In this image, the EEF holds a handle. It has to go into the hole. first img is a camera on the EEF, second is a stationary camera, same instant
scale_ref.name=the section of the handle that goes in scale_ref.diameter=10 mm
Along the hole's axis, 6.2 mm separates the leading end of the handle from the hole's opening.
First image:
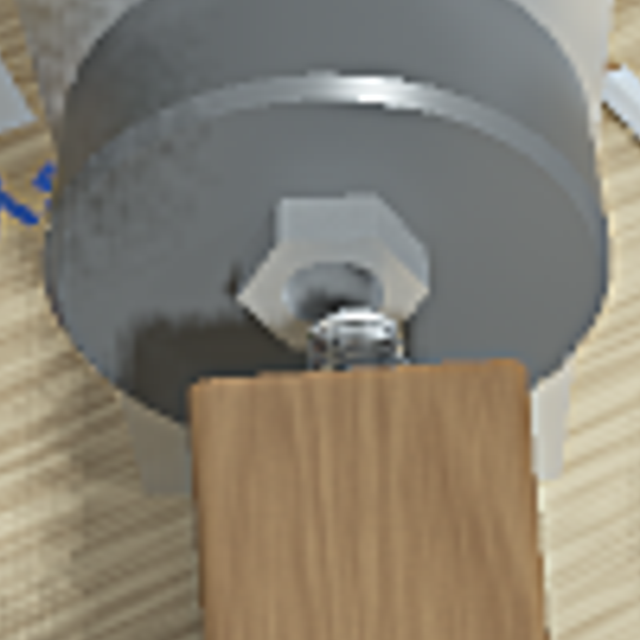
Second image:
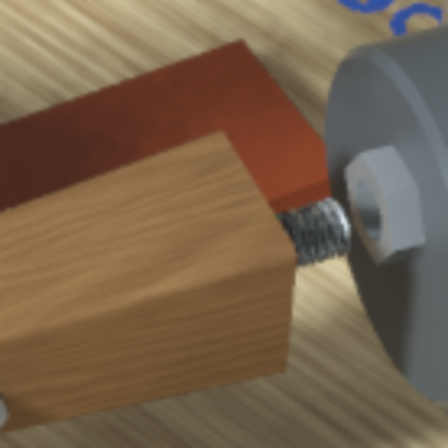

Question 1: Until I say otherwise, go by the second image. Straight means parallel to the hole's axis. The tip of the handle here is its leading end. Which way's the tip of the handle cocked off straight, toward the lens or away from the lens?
Away
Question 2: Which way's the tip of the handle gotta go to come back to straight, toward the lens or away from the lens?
Toward
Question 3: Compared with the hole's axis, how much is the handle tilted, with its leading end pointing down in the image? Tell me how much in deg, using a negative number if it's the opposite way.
-1
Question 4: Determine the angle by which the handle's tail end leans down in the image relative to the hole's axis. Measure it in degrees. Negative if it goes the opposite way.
+1
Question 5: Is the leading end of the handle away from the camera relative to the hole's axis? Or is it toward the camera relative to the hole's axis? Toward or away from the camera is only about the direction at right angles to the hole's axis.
Toward
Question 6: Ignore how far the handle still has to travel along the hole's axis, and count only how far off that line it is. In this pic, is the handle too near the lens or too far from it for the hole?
Too near
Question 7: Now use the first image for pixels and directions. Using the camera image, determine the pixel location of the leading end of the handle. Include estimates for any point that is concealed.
(354, 339)
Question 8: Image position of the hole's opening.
(333, 295)
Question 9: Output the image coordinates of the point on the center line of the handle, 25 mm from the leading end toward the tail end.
(369, 554)
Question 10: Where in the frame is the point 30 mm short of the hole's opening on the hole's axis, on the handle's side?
(336, 546)
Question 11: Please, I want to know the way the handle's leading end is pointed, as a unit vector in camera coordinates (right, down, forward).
[-0.07, -0.77, 0.64]
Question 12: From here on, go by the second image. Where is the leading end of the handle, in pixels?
(339, 226)
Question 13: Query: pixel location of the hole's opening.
(368, 209)
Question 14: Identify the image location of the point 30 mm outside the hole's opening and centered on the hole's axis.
(198, 254)
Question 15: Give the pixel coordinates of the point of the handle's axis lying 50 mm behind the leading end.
(55, 309)
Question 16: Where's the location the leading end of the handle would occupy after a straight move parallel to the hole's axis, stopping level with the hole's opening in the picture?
(374, 217)
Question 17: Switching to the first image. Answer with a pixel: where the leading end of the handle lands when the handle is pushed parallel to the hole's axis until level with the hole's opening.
(353, 292)
